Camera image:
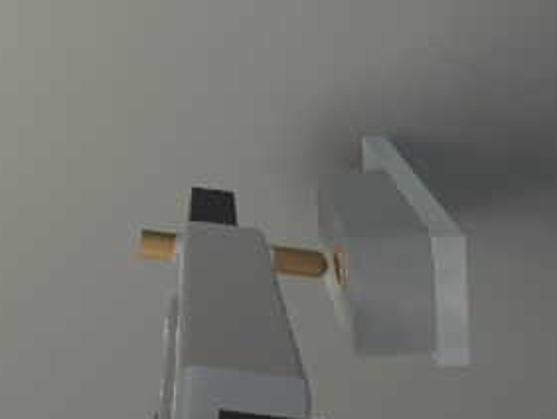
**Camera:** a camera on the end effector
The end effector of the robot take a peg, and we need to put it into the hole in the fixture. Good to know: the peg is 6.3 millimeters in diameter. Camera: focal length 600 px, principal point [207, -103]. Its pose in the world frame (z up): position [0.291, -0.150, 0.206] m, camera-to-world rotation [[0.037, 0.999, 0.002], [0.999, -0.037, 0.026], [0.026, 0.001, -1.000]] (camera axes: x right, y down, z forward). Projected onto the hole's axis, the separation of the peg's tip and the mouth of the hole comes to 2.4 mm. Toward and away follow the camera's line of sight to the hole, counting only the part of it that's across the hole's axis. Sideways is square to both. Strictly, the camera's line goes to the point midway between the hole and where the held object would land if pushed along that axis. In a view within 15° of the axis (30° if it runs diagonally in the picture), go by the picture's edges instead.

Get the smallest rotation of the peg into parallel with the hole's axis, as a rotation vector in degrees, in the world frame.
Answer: [-2, 0, 9]

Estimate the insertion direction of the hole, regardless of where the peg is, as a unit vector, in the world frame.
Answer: [0.00, 1.00, 0.00]

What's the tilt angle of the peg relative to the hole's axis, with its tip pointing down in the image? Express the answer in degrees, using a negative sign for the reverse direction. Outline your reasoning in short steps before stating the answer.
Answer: Tip at [327, 265]
30 mm back along its center line: [214, 251]
If it were straight, that would be at [213, 271]
The difference has a component of 19.7 px up in the image
At about 4.45 px/mm, that's 19.7 / 4.45 = 4.4 mm
Its back end leans asin(4.4 / 30) = 8° that way, so its tip points down in the image
=> 8
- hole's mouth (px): [337, 267]
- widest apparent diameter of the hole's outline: 32 px
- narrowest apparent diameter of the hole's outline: 5 px
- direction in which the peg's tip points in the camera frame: [0.99, 0.12, 0.00]
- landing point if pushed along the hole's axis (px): [336, 265]
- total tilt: 9°
